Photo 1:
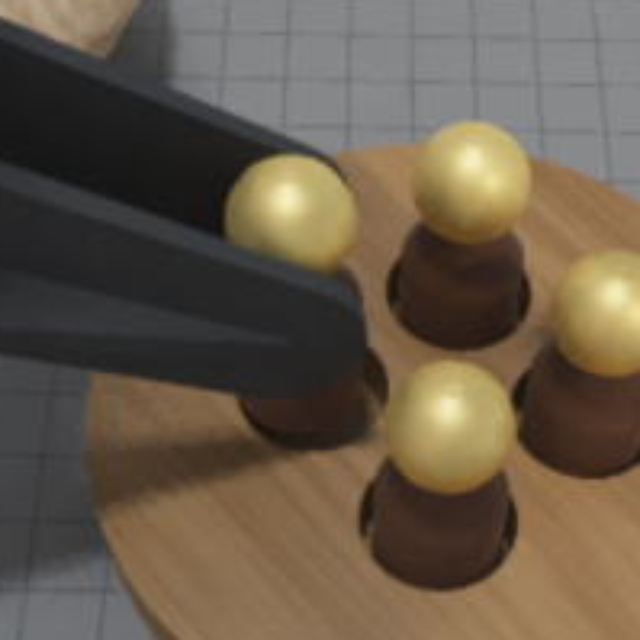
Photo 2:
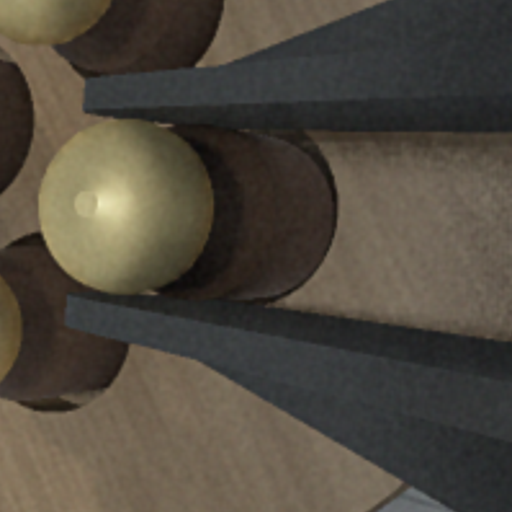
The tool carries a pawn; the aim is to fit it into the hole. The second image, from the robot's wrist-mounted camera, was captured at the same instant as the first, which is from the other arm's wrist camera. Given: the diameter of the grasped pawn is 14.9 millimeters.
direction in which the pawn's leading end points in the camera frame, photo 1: [-0.03, 0.47, 0.88]
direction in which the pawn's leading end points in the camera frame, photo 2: [0.53, 0.00, 0.85]
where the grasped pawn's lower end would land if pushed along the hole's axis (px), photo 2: (257, 217)
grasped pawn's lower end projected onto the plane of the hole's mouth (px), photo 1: (299, 383)
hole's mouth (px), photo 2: (242, 209)
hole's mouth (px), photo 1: (312, 387)
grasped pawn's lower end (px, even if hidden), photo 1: (299, 382)

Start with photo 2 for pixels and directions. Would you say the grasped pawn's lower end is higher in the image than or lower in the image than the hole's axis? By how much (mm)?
lower, 1 mm

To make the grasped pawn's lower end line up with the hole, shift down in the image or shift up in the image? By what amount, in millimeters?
up, 1 mm
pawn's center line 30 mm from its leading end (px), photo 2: (115, 206)

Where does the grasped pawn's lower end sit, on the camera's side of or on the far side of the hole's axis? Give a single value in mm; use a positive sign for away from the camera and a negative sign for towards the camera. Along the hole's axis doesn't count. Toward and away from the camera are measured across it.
-2

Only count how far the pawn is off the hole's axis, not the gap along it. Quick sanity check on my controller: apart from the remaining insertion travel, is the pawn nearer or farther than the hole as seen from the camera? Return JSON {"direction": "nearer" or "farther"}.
{"direction": "nearer"}
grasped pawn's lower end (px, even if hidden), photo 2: (256, 217)
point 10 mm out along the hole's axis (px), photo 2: (200, 205)
